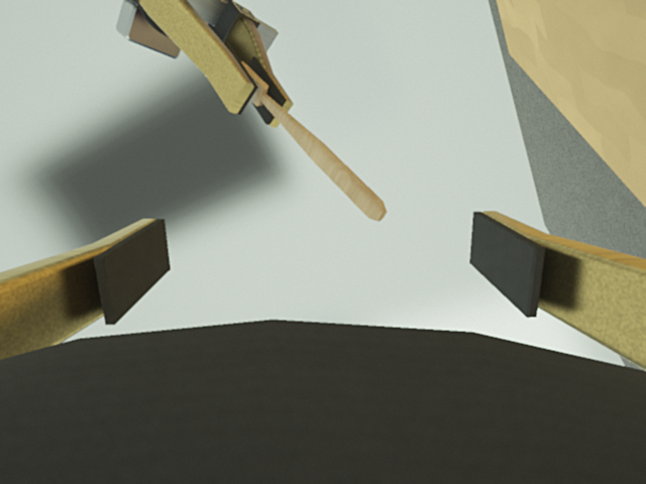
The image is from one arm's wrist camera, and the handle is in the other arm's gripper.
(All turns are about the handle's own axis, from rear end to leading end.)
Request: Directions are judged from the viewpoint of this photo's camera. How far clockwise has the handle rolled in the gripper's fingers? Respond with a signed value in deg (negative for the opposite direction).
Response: -18
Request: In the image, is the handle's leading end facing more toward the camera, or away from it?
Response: Toward
